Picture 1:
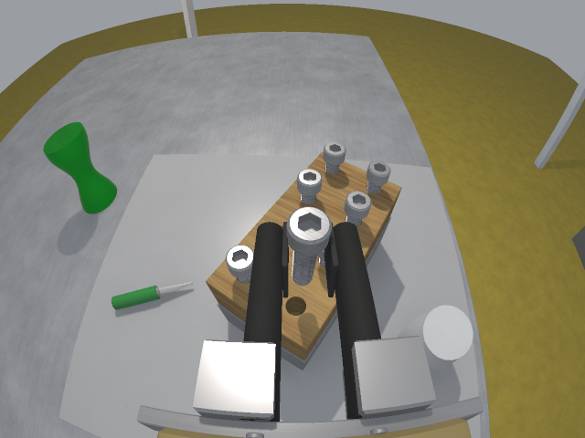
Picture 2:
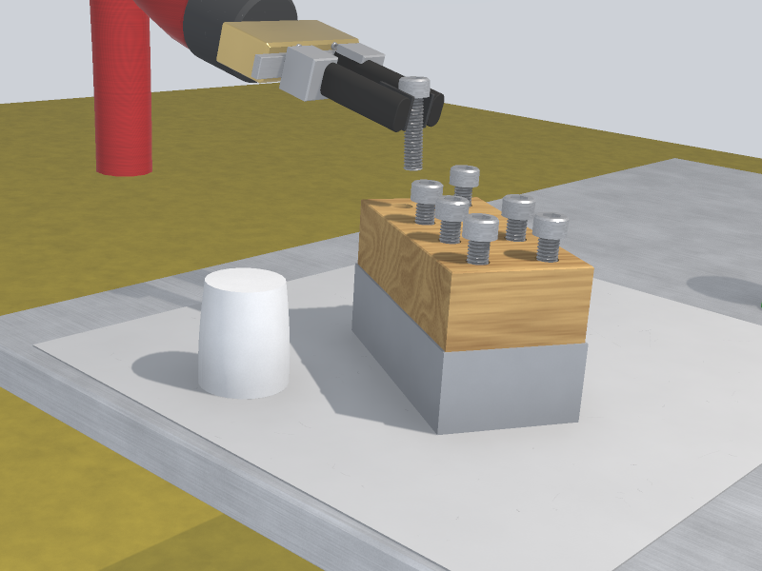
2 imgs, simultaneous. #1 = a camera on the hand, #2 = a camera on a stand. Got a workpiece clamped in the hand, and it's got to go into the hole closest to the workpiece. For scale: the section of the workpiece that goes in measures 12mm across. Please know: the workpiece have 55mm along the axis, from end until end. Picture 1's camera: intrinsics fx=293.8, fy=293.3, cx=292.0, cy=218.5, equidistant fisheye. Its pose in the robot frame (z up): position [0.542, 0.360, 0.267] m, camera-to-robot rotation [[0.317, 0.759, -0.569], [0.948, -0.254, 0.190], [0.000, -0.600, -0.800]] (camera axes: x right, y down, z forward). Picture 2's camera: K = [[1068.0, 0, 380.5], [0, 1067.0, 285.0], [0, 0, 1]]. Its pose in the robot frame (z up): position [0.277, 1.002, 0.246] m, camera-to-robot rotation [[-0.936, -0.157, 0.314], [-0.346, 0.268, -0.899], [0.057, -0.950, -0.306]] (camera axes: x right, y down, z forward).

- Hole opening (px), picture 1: (295, 306)
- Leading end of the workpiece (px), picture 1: (302, 276)
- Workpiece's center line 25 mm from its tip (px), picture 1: (304, 256)
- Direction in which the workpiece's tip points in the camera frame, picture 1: [-0.03, 0.56, 0.82]
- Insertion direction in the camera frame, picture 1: [0.00, 0.60, 0.80]
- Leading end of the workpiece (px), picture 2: (413, 169)
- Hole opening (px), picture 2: (402, 205)
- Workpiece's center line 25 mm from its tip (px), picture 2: (413, 128)
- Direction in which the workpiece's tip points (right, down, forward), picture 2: [-0.01, 0.95, 0.30]
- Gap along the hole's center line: 25.5 mm
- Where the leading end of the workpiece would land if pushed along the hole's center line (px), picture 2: (410, 209)
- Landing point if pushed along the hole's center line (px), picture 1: (300, 293)
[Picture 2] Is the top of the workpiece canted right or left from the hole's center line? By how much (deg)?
3° left
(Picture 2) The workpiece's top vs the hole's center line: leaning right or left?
Left
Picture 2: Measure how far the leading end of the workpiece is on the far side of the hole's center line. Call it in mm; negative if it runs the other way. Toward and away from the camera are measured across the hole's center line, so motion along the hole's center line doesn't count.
-7.8
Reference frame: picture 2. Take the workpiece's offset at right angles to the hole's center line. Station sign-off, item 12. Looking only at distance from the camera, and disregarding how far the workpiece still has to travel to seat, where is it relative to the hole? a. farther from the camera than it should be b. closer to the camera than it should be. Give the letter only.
b
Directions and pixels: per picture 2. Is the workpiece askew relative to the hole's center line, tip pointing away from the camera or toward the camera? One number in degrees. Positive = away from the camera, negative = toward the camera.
0
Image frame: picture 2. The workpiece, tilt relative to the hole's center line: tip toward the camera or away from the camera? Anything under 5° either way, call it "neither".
neither
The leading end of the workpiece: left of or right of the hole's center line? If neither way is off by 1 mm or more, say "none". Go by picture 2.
Right
